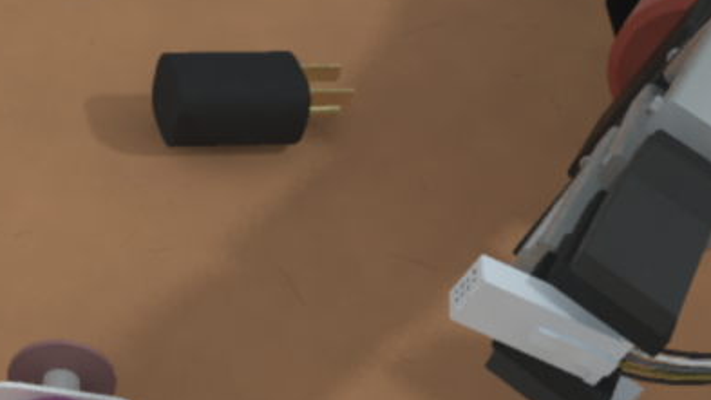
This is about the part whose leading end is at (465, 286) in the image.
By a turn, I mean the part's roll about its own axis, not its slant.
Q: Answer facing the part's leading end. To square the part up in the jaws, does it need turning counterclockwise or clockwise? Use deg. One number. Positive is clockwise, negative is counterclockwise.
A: -7
